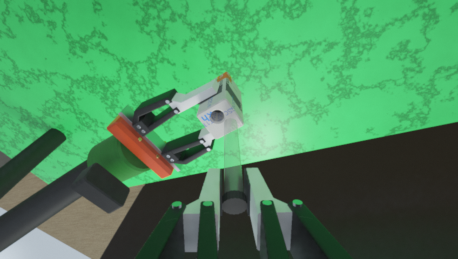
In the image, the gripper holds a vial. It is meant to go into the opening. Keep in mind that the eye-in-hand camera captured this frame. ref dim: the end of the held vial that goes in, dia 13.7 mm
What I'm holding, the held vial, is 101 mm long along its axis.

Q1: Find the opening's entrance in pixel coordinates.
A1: (217, 116)

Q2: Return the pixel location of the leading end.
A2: (230, 123)

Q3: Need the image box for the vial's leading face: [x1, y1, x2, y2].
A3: [224, 118, 236, 128]

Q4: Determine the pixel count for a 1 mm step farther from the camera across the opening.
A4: 0.8

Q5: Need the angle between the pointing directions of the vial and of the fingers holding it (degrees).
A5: 23 deg

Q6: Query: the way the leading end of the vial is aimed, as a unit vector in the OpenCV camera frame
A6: [-0.02, -0.56, 0.83]

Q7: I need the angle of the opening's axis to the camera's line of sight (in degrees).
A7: 30 deg

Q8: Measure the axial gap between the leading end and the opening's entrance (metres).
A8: 0.005 m

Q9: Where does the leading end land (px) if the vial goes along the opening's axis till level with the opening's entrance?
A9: (230, 120)

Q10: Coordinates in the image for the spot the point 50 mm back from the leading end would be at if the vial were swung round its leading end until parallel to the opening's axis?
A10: (230, 154)

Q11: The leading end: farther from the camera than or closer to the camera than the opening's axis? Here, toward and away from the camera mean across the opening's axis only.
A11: Farther

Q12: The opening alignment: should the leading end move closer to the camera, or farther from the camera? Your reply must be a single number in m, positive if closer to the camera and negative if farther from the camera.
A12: 0.004

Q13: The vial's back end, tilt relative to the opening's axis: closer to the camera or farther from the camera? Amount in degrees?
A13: Farther, 1 deg
